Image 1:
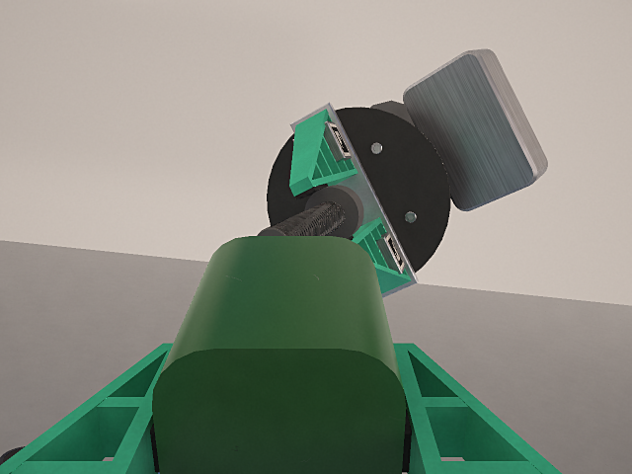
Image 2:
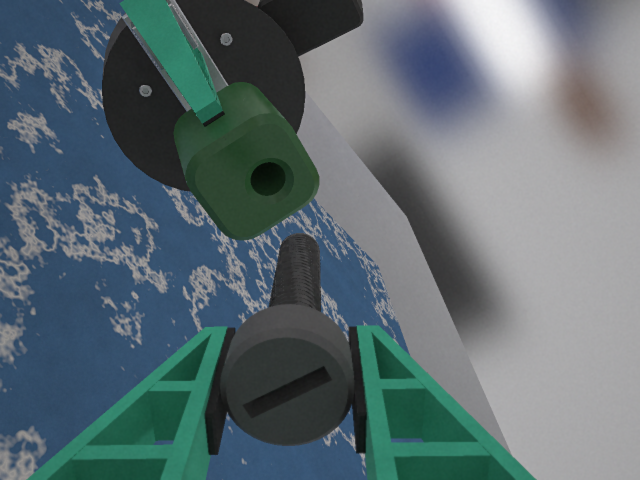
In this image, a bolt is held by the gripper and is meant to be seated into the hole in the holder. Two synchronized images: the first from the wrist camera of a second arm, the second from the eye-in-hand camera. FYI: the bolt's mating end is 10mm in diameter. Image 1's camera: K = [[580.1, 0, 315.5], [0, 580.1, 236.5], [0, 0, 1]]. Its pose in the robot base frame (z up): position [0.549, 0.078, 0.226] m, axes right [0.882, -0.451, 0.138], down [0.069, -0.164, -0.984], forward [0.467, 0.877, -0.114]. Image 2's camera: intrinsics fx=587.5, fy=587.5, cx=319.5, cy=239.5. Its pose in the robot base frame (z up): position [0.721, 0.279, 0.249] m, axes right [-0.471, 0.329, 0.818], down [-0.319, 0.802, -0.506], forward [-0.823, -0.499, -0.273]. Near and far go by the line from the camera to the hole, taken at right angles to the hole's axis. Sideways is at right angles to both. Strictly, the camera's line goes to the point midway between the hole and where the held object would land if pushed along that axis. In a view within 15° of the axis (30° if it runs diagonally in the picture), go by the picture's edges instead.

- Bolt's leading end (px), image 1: (271, 247)
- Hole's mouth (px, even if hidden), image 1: (282, 296)
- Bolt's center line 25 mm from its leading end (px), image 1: (303, 229)
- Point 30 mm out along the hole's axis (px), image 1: (289, 241)
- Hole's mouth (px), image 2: (269, 181)
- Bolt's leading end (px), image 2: (299, 251)
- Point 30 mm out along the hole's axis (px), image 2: (297, 227)
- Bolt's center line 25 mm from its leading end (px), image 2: (296, 290)
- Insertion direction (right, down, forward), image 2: [-0.30, -0.45, 0.84]
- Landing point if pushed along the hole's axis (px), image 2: (269, 198)
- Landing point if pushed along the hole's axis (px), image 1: (259, 309)

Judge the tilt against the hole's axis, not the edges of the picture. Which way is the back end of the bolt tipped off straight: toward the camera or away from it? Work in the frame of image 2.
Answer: The back end is tipped toward the camera.

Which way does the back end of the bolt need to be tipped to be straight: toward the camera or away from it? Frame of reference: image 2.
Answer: The back end needs to be tipped away from the camera.

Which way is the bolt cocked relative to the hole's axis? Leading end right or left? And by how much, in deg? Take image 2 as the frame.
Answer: 10° right

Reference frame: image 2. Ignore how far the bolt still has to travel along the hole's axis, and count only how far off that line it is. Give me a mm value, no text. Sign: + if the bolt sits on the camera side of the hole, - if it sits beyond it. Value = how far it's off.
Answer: -4.6

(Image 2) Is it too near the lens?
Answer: No
